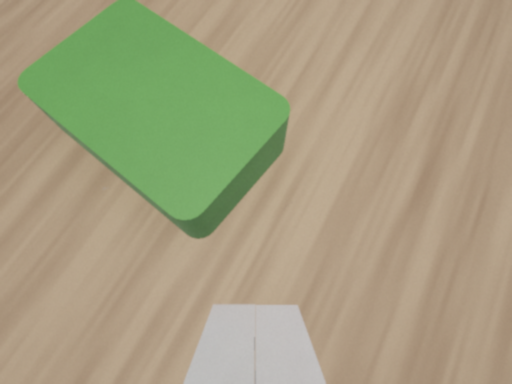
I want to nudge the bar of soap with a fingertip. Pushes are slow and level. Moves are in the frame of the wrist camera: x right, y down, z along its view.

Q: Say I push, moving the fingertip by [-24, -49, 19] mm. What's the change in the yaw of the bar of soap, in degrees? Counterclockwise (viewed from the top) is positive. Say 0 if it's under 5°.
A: 0

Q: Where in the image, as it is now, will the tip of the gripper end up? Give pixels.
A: [189, 184]

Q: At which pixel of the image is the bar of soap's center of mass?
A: [161, 114]

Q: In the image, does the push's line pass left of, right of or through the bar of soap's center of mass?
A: Through it

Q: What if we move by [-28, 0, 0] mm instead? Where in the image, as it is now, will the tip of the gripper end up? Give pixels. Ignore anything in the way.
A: [165, 337]

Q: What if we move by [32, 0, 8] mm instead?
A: [349, 327]
